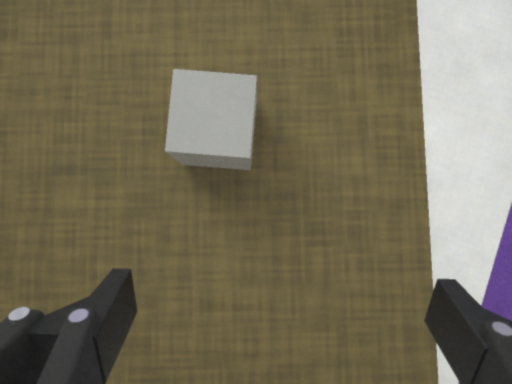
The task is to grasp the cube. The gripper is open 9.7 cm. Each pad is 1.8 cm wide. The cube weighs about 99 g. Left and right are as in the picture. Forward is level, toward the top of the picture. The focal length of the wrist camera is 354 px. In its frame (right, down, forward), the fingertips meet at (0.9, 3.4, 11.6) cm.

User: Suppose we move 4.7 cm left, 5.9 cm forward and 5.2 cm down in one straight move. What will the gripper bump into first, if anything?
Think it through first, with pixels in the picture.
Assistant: Path of the gripper's tip: (282, 295) to (177, 149)
Height above the table: 12.6 cm to 7.4 cm
Nothing is in the way.
Answer: Nothing

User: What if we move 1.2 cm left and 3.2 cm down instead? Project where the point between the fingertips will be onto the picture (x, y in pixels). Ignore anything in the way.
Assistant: (246, 280)

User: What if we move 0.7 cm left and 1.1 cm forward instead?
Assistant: (260, 262)

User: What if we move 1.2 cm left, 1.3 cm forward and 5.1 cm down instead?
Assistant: (248, 245)

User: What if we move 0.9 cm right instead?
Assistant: (310, 295)

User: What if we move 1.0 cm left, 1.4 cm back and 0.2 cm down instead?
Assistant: (251, 339)

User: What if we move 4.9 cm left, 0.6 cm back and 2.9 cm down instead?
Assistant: (157, 294)

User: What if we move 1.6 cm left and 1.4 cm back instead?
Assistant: (233, 340)
